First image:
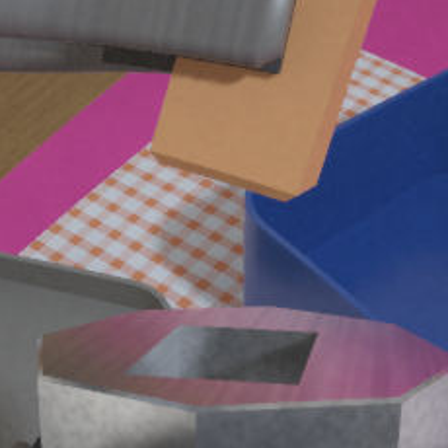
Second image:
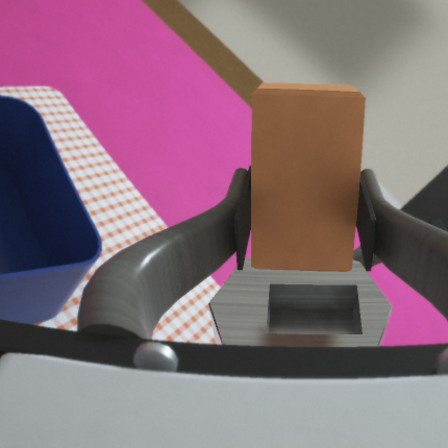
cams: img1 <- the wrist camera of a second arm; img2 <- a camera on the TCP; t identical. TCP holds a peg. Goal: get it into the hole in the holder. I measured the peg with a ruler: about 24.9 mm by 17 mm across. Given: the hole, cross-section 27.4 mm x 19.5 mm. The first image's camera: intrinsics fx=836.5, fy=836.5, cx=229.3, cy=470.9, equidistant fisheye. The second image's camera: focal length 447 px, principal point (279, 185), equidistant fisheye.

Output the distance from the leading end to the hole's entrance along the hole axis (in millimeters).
21 mm
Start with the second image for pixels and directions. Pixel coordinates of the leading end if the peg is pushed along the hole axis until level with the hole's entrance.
(299, 308)
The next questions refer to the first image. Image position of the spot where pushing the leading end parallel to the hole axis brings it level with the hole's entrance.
(236, 343)
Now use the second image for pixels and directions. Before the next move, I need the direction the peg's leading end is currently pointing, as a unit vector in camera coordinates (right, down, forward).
[-0.02, 0.95, 0.31]
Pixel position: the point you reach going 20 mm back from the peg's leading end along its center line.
(304, 185)
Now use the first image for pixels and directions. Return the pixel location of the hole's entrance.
(231, 350)
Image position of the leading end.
(238, 177)
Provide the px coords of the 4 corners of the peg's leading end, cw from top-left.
(159, 163), (202, 159), (304, 190), (284, 201)
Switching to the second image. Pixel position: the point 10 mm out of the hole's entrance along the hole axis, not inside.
(315, 285)
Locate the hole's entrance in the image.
(314, 308)
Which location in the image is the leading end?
(301, 257)
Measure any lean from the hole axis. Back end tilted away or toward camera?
away
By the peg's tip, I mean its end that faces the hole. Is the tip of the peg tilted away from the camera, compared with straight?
No
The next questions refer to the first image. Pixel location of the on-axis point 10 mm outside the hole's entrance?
(232, 270)
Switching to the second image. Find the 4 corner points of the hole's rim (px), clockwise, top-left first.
(269, 283), (357, 284), (362, 334), (265, 333)
